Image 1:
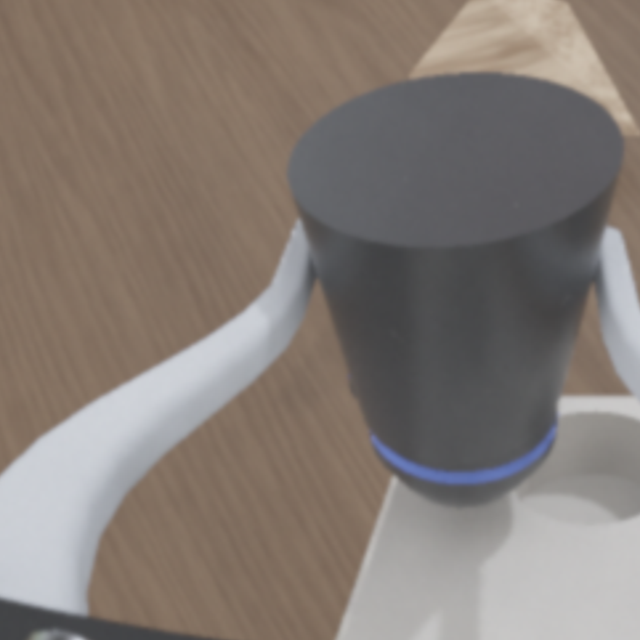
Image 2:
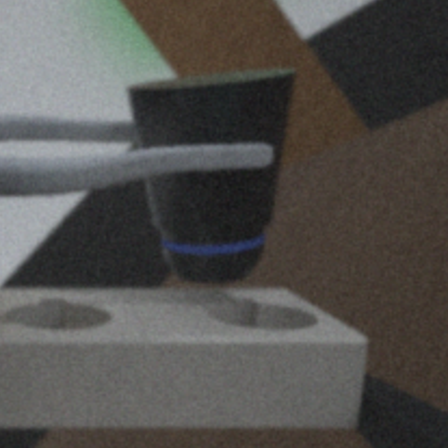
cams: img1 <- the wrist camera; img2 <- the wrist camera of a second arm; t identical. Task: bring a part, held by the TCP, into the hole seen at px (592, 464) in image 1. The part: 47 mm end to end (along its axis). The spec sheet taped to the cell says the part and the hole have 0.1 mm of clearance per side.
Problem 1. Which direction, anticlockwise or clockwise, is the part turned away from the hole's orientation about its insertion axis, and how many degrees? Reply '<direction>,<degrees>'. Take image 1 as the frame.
clockwise,24.2

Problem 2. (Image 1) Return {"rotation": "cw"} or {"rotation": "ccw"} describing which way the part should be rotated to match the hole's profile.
{"rotation": "ccw"}

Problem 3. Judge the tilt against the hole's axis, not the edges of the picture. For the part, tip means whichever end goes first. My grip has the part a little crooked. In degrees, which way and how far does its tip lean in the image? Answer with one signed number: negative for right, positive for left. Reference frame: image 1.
3.8°

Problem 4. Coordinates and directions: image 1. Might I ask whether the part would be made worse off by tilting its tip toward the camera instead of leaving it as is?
No

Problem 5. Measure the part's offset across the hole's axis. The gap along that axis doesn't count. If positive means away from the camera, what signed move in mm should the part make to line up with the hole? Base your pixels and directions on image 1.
+4.3 mm

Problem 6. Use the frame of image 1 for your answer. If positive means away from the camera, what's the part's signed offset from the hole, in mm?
-4.3 mm

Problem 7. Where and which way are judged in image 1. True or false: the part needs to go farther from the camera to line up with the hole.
True

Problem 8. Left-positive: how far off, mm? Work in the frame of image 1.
17.6 mm
